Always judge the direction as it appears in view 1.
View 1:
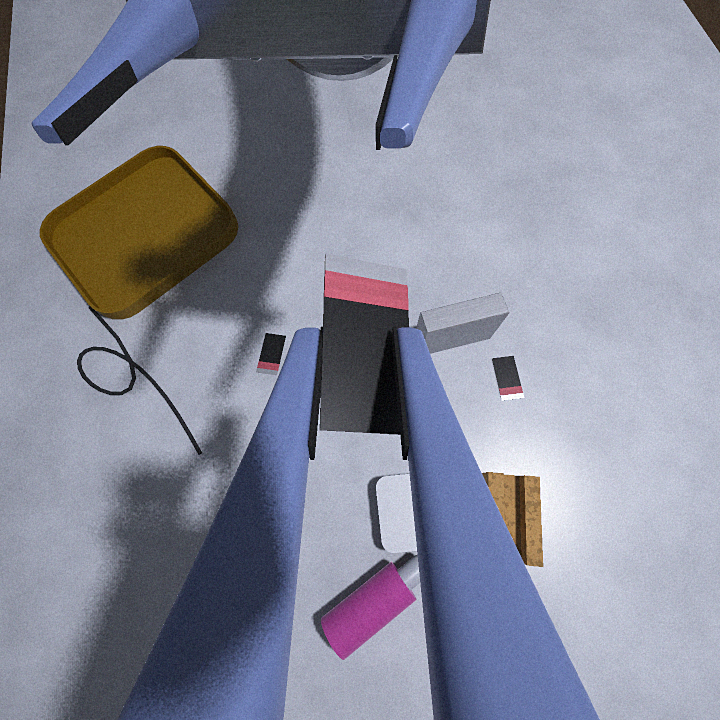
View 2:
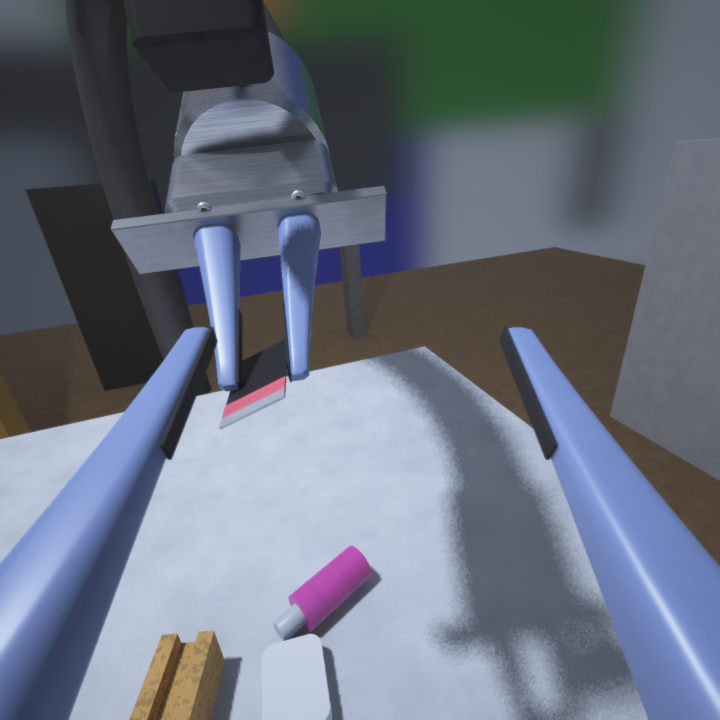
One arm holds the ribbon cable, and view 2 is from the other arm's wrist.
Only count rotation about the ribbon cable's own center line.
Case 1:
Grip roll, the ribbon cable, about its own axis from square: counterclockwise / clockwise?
clockwise
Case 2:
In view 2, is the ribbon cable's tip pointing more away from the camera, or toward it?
toward
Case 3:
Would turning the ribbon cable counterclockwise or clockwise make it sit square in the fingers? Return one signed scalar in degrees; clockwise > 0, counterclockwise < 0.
-19
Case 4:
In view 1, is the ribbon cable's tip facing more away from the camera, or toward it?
away
